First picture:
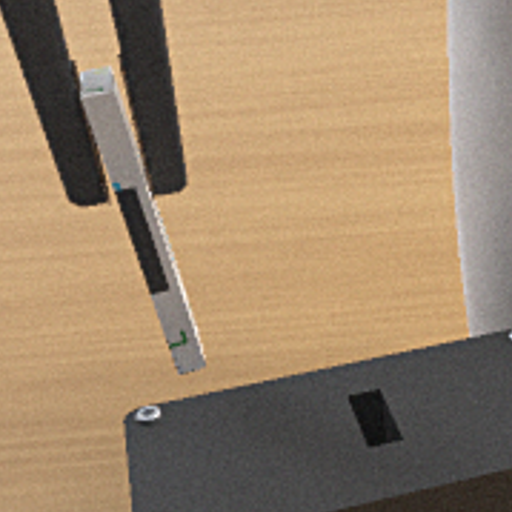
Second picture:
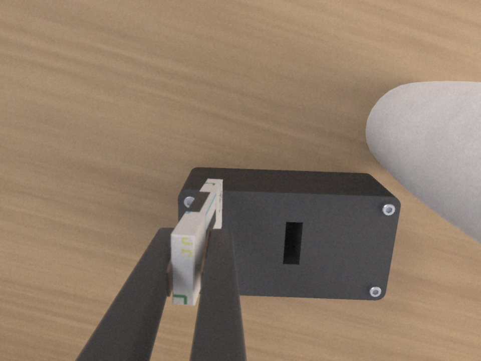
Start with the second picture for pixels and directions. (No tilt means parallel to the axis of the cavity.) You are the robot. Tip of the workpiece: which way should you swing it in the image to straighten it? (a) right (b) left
b
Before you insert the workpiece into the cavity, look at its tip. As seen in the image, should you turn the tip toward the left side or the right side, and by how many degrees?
The left side, 3 degrees
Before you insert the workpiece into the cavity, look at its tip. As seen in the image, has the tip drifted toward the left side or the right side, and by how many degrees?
The right side, 3 degrees
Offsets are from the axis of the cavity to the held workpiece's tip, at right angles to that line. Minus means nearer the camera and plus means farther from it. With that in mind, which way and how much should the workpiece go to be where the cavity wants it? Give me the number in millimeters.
+26.4 mm
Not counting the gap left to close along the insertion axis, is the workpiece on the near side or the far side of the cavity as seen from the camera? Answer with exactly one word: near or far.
near
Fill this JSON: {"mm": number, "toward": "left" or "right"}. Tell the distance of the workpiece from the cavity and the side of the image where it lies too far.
{"mm": 31.6, "toward": "left"}
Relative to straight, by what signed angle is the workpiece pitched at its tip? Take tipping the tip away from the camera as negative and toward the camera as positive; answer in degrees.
-3°
